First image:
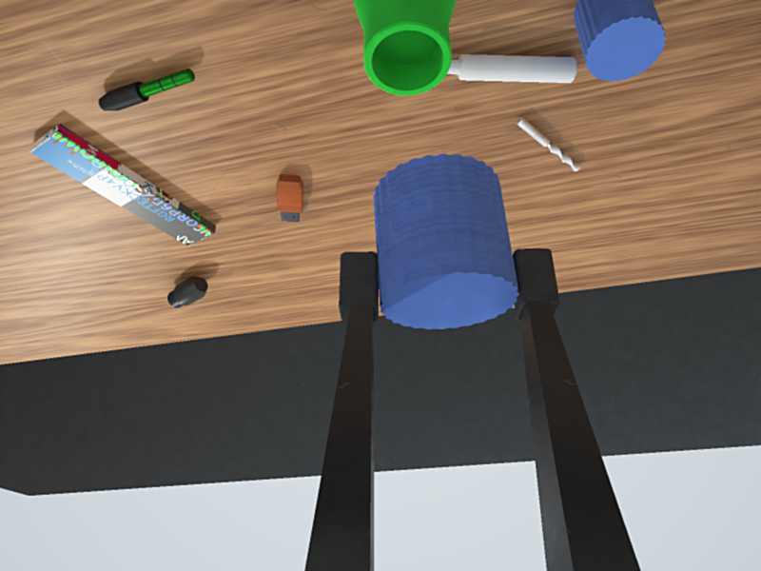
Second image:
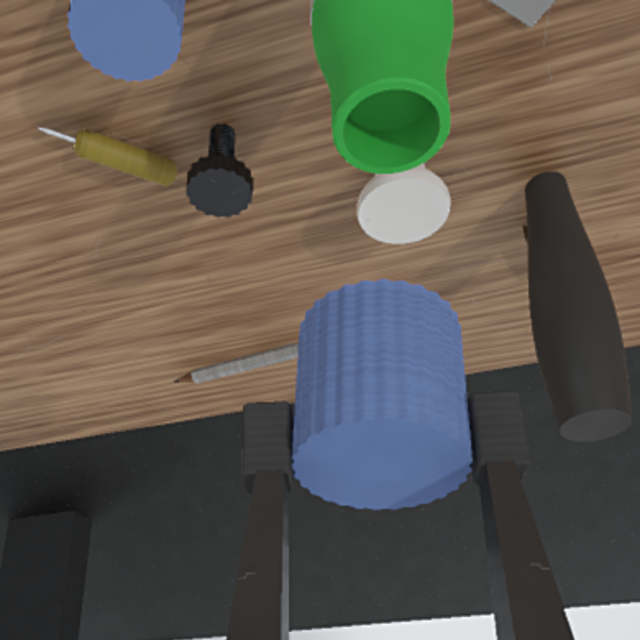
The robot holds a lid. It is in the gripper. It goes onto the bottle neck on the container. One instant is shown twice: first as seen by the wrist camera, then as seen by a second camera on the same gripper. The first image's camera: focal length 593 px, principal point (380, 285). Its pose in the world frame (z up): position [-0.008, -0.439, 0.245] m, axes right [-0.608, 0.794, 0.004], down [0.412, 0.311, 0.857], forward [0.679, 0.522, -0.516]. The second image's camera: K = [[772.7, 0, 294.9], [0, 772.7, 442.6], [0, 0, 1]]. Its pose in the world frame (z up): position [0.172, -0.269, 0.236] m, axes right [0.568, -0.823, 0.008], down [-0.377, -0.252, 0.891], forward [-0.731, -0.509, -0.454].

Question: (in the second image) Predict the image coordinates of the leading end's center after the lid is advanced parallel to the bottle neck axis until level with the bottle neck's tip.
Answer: (365, 142)
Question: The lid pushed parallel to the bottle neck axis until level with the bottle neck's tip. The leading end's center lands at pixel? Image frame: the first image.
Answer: (426, 53)
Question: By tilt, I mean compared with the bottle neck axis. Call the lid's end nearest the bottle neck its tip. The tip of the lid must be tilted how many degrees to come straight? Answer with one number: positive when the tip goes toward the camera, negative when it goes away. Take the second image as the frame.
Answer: +5.6°
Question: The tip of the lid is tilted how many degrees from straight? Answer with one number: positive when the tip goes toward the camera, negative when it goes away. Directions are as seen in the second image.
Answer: -5.6°
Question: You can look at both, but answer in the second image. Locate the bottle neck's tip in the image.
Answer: (391, 130)
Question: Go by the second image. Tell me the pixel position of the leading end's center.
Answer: (379, 336)
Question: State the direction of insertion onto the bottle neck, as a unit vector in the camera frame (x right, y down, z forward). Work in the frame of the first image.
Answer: [0.00, -0.86, 0.52]
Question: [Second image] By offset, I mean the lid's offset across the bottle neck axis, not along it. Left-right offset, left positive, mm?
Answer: 6.0 mm
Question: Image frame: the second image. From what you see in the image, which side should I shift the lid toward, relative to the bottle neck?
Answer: The right
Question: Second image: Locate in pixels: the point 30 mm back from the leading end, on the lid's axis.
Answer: (380, 465)
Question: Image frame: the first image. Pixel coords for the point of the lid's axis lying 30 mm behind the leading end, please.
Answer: (448, 301)
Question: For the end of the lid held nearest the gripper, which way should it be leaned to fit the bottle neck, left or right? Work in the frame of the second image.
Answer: right
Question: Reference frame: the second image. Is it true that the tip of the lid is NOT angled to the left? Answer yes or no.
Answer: yes
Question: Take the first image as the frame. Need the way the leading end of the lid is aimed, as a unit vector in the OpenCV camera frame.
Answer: [-0.05, -0.90, 0.43]
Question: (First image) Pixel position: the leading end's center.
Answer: (436, 193)
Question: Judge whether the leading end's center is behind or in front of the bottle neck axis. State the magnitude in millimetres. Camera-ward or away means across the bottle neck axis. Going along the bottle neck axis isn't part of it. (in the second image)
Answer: Behind, 2.3 mm
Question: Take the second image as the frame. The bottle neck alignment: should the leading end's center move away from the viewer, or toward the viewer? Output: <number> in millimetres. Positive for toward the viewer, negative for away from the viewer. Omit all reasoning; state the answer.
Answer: 2.3
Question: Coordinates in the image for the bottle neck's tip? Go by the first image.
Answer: (407, 62)
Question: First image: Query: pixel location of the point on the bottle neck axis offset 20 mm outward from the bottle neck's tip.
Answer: (409, 108)
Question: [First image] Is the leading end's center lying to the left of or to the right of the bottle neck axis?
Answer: Right
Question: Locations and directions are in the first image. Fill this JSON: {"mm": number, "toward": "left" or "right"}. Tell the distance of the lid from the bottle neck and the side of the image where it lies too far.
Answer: {"mm": 6.0, "toward": "right"}
